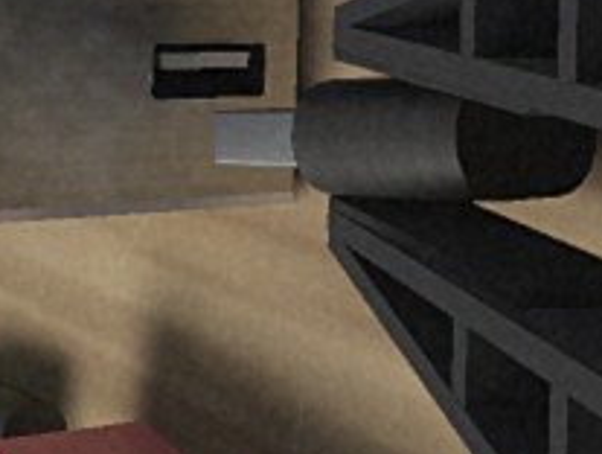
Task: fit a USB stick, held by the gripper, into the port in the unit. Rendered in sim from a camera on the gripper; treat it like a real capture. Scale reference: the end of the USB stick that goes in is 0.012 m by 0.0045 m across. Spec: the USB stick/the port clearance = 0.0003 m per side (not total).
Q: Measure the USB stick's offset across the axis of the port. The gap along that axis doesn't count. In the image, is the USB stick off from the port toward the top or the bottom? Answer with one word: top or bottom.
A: bottom
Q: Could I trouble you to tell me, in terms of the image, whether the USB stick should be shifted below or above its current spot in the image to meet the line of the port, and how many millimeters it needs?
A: Above, 4.5 mm
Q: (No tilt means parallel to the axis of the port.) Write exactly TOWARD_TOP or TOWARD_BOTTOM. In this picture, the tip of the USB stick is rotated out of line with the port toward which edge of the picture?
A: TOWARD_BOTTOM
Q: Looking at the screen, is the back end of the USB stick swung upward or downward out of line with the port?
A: upward
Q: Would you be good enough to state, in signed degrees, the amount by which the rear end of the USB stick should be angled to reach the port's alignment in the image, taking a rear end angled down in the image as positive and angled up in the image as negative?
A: +7°
